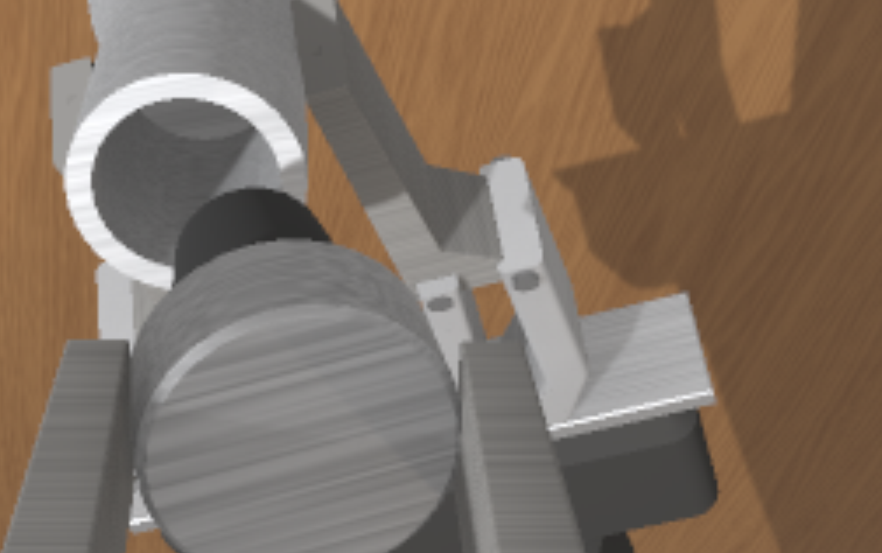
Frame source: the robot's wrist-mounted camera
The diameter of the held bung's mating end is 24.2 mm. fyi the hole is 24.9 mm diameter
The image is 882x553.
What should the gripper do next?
Tilt the held bung's rear end 9° to the left, pivoting on its leading end. Shift the held bung 9.0 mm to the left and 1.3 mm toward the viewer. Then slide it straight in.
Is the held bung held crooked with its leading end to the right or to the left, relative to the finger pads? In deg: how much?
9° left
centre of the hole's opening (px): [186, 185]
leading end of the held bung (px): [250, 255]
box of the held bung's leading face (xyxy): [175, 188, 325, 321]
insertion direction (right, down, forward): [-0.01, -0.42, 0.91]
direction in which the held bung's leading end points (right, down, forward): [-0.16, -0.42, 0.89]
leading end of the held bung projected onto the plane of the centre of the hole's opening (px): [253, 200]
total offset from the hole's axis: 9.1 mm
